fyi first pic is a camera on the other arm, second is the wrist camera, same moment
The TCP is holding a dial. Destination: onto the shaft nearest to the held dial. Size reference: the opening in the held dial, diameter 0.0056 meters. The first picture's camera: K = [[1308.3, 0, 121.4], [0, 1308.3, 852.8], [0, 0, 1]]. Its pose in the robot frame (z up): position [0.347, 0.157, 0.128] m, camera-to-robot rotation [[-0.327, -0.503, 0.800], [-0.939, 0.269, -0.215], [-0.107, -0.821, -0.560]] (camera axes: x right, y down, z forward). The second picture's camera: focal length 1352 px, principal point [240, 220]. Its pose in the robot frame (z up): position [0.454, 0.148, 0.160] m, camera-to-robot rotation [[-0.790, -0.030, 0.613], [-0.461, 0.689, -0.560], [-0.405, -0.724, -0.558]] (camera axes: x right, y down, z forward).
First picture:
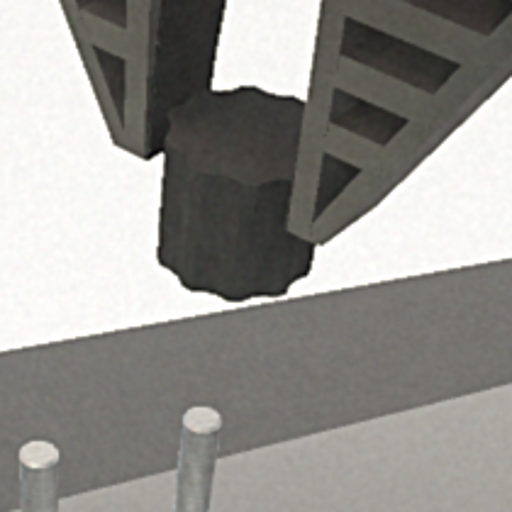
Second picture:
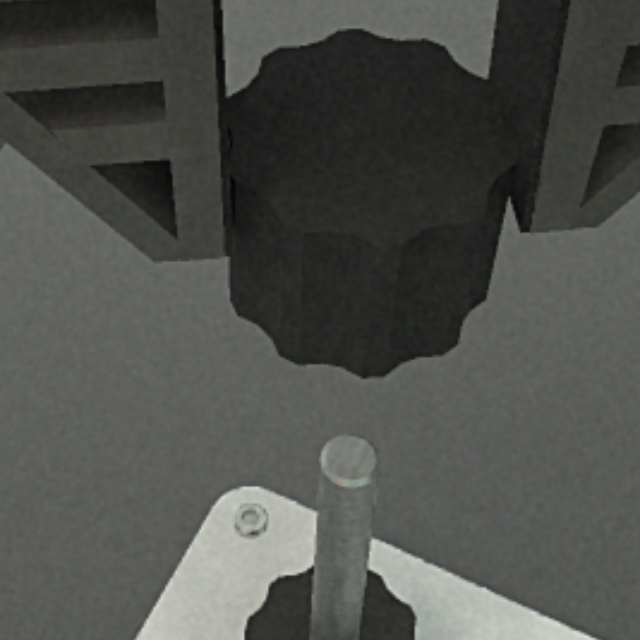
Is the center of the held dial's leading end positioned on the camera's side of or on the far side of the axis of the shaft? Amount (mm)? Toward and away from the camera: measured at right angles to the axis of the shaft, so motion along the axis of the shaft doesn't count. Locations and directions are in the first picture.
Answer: 2.7 mm to the far side
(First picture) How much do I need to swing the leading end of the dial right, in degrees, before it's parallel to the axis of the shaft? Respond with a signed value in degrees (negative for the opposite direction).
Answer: 0
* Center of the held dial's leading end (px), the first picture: [234, 252]
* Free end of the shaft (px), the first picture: [202, 417]
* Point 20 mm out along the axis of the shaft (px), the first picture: [219, 288]
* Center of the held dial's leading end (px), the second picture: [355, 266]
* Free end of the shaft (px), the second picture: [350, 457]
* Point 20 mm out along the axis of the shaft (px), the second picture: [363, 324]
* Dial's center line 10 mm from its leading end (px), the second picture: [363, 178]
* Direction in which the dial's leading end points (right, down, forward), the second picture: [0.01, 0.64, 0.77]
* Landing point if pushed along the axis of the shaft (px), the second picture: [342, 428]
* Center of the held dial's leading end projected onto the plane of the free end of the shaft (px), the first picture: [213, 404]
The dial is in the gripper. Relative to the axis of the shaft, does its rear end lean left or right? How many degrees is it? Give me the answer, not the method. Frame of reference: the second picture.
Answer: 0°
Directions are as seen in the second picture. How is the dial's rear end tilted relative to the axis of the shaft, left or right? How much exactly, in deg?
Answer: 0°
